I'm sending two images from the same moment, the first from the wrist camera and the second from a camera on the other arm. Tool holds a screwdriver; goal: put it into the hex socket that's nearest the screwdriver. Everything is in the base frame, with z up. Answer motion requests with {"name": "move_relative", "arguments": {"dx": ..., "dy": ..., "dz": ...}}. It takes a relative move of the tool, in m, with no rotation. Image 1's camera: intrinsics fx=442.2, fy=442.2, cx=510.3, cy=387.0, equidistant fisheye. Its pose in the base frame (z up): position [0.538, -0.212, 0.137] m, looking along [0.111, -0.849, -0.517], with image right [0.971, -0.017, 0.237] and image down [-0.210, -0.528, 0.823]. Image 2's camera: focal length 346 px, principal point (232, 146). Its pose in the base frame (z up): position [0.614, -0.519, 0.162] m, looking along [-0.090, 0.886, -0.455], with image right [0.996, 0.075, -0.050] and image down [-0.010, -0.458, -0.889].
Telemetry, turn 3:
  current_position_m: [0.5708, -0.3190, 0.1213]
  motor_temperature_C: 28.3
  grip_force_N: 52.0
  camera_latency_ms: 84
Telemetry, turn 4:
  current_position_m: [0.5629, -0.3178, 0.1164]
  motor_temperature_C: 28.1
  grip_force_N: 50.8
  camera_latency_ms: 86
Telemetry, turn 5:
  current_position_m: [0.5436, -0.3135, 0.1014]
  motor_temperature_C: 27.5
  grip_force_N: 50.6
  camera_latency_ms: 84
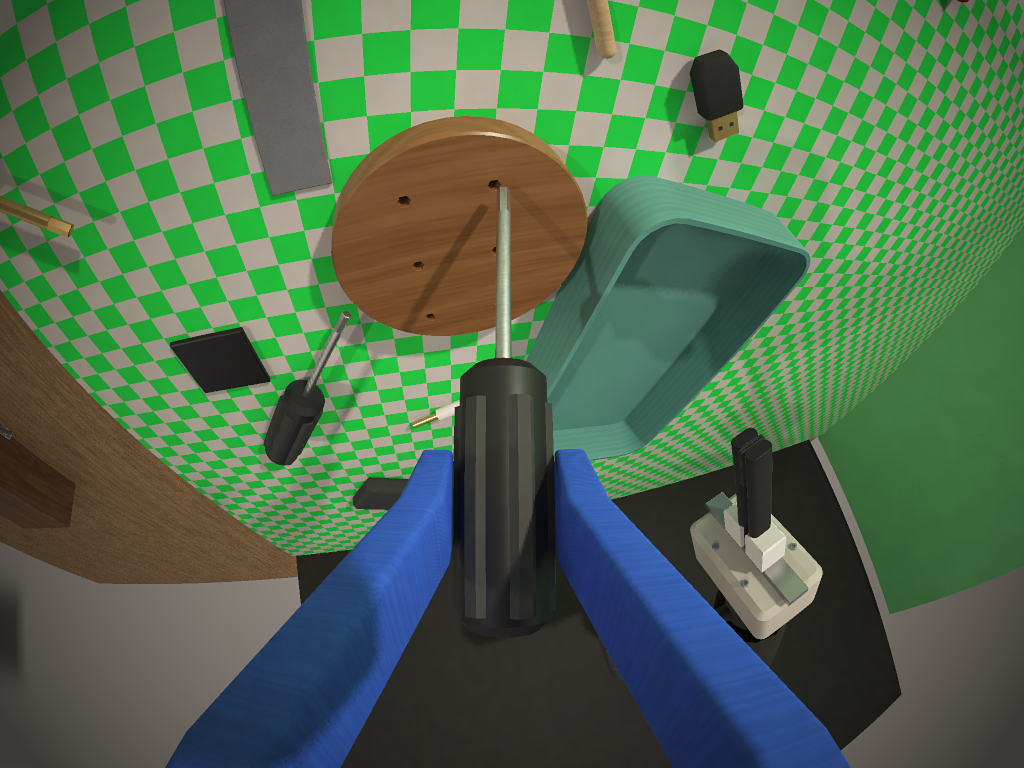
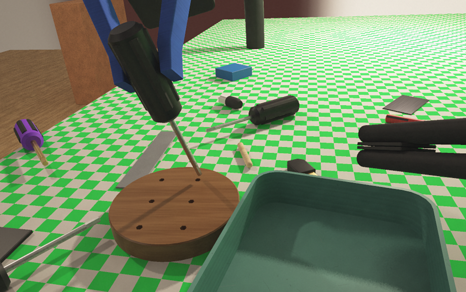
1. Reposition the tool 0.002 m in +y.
{"name": "move_relative", "arguments": {"dx": 0.0000, "dy": 0.0020, "dz": 0.0000}}

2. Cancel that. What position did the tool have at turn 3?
[0.5708, -0.3190, 0.1213]
